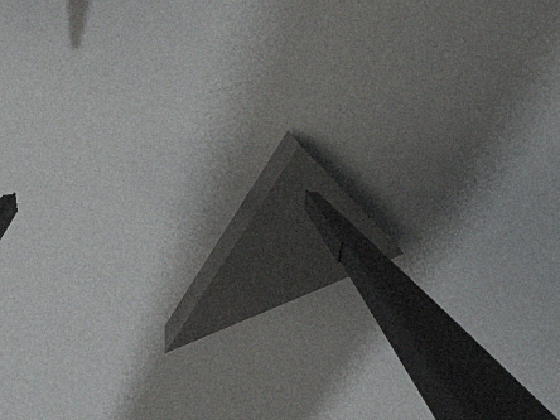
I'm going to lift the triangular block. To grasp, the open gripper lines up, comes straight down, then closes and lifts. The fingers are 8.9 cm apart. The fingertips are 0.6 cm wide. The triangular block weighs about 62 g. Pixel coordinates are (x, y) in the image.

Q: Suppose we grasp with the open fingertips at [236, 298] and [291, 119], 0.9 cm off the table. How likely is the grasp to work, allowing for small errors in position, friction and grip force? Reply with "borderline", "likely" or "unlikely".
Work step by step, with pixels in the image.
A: Way in: a finger hits the triangular block at [245, 311].
Answer: unlikely
